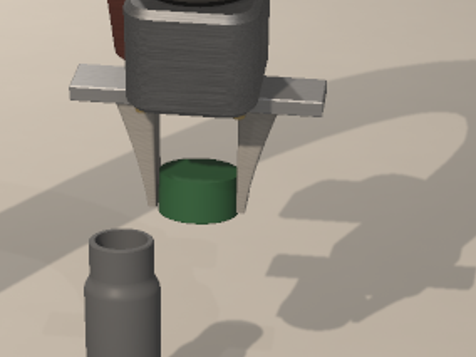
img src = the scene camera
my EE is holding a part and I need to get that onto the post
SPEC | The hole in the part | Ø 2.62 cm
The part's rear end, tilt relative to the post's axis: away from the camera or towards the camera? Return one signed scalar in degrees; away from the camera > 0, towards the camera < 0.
1

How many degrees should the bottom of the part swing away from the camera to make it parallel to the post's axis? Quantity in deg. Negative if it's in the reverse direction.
1

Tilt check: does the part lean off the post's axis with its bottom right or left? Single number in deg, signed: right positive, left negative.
-2

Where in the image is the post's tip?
(121, 239)

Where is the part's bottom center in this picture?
(198, 211)

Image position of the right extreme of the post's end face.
(152, 239)

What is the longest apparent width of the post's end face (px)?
63

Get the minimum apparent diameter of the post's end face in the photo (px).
23

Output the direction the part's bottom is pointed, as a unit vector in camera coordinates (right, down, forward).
[-0.03, 0.88, 0.48]

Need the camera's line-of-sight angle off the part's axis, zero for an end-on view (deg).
71

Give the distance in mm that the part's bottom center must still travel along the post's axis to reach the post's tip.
10.7 mm

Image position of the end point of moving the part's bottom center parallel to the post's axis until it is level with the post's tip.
(198, 237)
